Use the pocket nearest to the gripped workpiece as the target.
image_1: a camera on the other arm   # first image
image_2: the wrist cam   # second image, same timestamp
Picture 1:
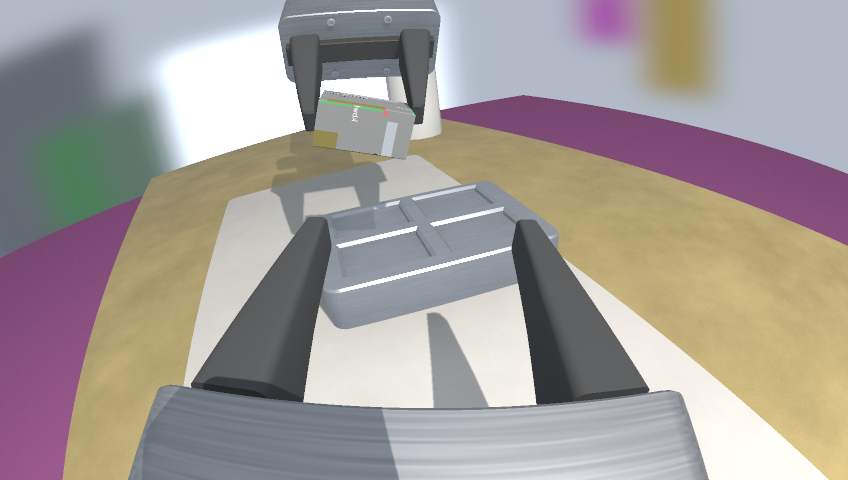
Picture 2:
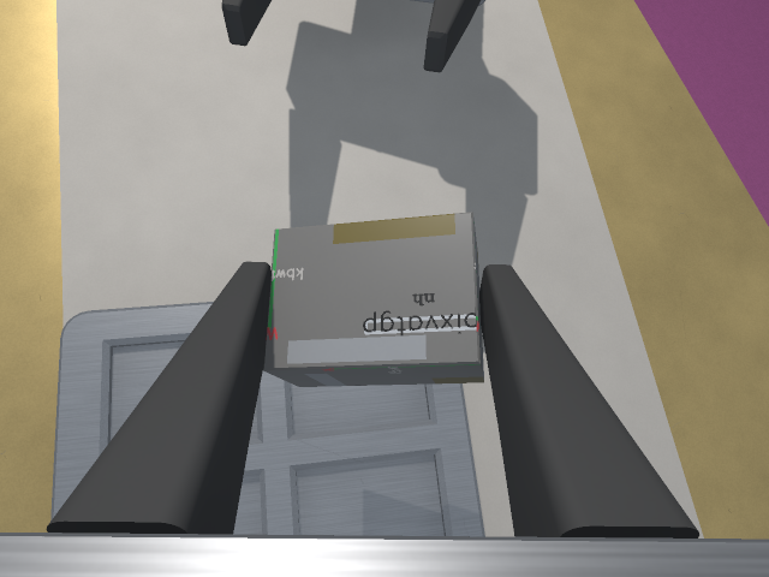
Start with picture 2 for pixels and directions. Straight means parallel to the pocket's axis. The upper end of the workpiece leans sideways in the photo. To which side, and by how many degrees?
Left, 19°
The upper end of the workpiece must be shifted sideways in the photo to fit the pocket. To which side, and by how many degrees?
Right, 19°
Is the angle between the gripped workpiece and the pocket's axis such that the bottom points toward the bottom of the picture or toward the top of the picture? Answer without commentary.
down
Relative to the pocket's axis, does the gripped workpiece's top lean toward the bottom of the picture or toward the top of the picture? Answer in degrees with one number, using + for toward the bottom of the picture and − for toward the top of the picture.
-2
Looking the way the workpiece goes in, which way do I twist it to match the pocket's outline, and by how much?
Counterclockwise, 7°
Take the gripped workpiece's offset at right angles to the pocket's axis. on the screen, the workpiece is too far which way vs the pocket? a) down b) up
b
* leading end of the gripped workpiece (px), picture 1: (359,144)
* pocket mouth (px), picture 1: (383,249)
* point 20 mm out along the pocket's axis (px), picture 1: (377,219)
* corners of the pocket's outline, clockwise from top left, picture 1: (339,245), (415,227), (432,254), (345,275)
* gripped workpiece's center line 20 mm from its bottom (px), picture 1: (365,107)
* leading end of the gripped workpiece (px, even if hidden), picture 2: (389,319)
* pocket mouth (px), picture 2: (358,374)
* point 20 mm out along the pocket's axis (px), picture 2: (362,366)
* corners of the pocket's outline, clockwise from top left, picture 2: (286,330), (418,319), (431,419), (293,434)
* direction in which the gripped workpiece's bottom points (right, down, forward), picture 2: [0.21, 0.32, 0.92]
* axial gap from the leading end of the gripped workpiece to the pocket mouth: 67 mm
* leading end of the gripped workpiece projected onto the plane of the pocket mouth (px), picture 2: (366,362)
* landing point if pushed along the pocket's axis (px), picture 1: (378,254)
